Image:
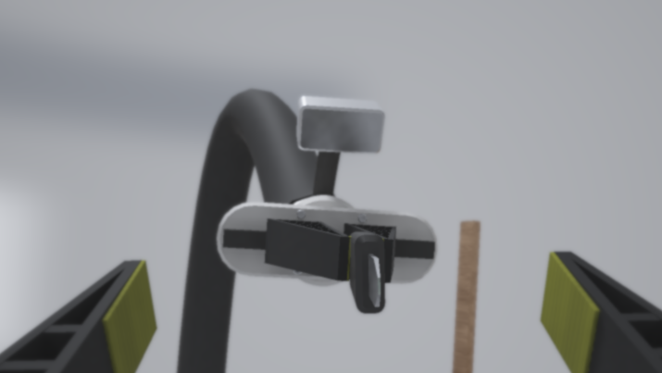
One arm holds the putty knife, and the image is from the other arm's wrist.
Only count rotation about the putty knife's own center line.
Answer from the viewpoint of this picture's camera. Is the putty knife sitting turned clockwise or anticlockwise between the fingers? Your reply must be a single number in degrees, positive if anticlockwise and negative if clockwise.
5
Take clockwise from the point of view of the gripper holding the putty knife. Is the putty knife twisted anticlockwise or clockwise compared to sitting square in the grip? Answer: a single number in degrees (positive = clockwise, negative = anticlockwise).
5
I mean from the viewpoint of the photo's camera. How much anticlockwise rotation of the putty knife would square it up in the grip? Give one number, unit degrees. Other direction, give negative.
-5
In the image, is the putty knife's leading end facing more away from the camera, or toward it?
toward
